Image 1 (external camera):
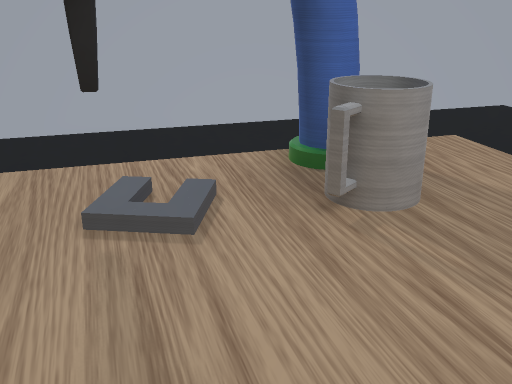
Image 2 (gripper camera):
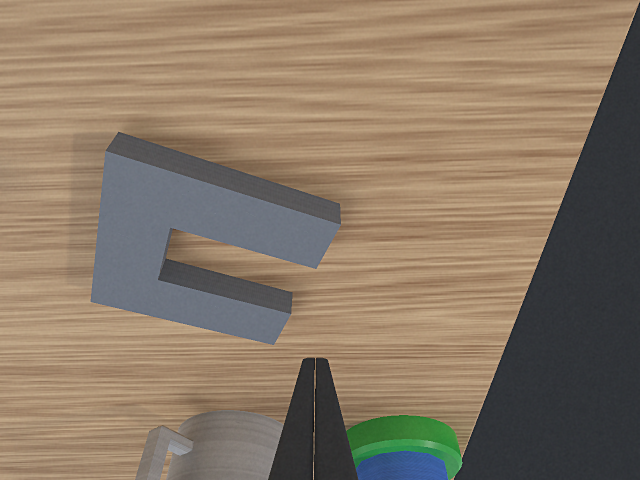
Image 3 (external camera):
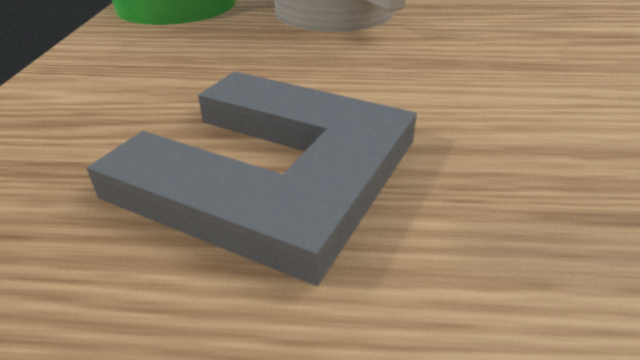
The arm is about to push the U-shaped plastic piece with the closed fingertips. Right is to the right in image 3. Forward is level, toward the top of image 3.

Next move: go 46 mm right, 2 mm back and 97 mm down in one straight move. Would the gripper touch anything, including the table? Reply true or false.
true
